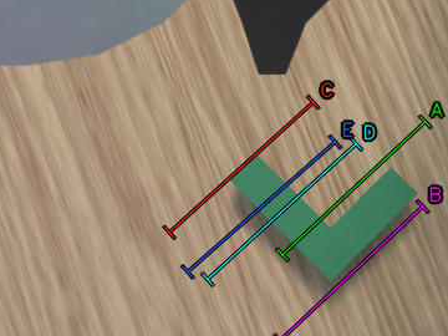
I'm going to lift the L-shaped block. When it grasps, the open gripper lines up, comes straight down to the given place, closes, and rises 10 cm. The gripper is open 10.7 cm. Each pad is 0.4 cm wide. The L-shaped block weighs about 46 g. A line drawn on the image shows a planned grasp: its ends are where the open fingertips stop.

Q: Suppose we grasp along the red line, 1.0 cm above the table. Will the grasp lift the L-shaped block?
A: No.
